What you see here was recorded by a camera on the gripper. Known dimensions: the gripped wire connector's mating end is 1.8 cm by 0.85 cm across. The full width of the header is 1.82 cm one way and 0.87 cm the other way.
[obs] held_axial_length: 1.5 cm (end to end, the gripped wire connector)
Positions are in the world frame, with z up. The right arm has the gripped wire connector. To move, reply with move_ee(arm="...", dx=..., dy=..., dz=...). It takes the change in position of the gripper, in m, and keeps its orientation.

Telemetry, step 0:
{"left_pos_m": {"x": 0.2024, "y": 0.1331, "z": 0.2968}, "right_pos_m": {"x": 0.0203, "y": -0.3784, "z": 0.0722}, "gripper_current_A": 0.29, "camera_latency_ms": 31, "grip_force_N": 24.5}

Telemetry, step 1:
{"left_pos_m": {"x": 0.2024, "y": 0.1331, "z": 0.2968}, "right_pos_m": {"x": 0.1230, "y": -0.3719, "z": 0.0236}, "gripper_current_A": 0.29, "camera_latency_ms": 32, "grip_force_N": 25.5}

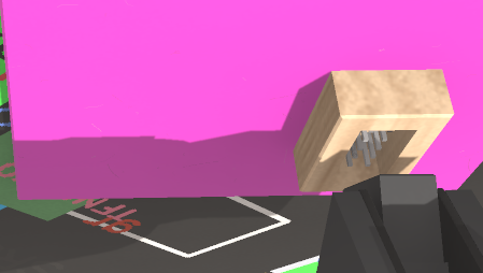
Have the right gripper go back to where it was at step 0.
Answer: move_ee(arm="right", dx=-0.1027, dy=-0.0065, dz=0.0486)
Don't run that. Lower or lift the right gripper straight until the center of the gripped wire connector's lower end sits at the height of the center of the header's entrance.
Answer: move_ee(arm="right", dx=0.0000, dy=0.0000, dz=-0.0038)
